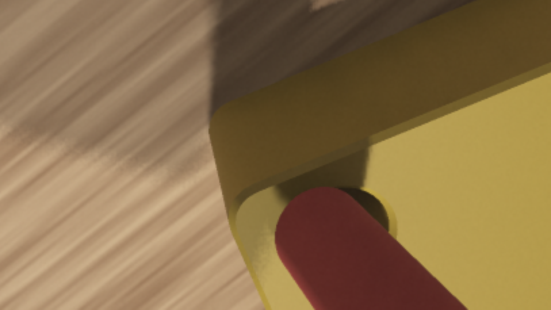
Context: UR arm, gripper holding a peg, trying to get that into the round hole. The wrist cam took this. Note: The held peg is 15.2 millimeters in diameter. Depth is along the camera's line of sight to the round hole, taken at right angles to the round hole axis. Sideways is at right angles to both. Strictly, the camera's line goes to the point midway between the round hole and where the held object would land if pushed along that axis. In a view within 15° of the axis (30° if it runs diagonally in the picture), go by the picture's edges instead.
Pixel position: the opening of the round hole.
(344, 234)
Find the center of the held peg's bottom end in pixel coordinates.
(320, 233)
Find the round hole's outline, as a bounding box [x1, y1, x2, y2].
[297, 190, 391, 275]
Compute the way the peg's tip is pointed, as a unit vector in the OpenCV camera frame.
[-0.22, -0.09, 0.97]
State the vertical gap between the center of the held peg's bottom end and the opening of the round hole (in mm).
3.5 mm
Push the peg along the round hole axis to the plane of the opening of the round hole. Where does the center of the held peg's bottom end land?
(315, 221)
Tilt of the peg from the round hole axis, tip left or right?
left
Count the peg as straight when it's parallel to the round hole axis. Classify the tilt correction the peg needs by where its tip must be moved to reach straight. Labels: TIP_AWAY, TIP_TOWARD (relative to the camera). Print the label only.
TIP_TOWARD
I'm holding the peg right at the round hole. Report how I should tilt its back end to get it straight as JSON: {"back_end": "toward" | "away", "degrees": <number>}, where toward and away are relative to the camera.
{"back_end": "away", "degrees": 5}
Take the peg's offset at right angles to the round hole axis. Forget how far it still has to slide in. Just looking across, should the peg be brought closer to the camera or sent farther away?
farther away
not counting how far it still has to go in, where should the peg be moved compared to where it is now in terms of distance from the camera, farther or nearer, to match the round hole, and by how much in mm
farther, 4.4 mm
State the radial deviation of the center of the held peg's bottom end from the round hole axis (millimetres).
5.6 mm
